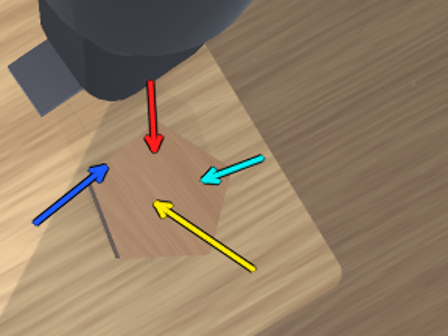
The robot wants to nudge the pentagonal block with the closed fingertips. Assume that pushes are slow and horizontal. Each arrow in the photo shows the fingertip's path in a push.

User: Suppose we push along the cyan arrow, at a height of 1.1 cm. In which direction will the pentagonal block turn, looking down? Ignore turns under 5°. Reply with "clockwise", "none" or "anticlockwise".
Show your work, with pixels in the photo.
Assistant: The push goes from (261, 158) to (204, 179).
In the photo, it goes mostly left.
The center of mass is at (157, 197).
The push's line passes through the center of mass.
Pushing left, through the center of mass, slides it with almost no turn.
Answer: none
